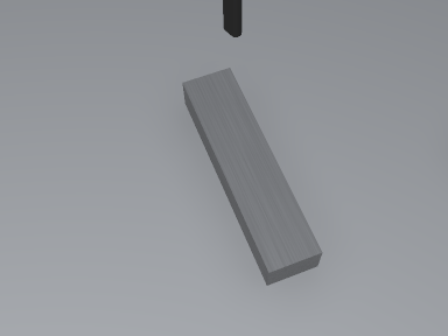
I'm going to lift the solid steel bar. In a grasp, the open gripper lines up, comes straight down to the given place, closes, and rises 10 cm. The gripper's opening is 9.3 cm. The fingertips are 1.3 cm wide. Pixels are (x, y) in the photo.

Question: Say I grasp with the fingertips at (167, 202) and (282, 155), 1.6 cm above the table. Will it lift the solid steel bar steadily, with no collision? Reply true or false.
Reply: true
